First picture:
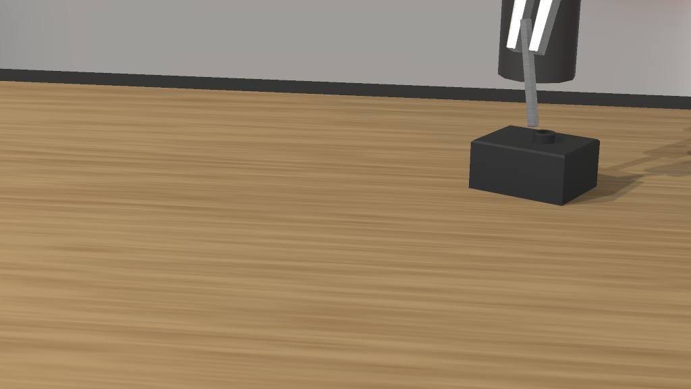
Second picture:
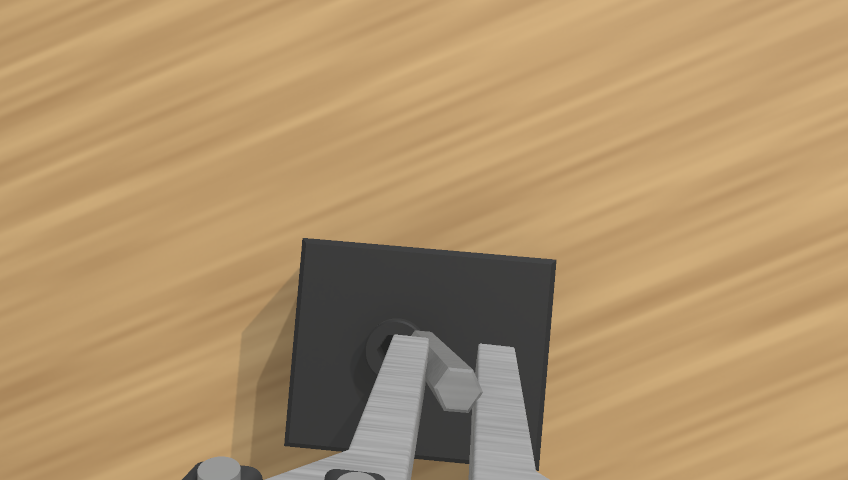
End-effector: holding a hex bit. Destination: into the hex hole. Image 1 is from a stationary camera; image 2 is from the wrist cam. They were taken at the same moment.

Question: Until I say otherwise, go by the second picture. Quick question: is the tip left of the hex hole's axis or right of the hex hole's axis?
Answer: Right
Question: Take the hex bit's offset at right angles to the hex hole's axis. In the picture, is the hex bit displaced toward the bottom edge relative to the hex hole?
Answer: No
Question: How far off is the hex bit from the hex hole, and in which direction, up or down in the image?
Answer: 1.6 mm up
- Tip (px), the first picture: (533, 126)
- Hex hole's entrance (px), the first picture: (544, 132)
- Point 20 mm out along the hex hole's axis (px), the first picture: (546, 96)
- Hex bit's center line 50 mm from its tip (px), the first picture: (526, 34)
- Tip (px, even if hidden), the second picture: (421, 345)
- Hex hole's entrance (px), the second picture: (394, 351)
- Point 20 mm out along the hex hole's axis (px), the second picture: (385, 363)
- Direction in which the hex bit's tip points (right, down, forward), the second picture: [-0.10, 0.01, 1.00]
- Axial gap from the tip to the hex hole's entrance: 3.0 mm
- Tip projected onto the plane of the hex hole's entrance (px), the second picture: (422, 343)
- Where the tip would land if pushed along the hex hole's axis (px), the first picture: (533, 131)
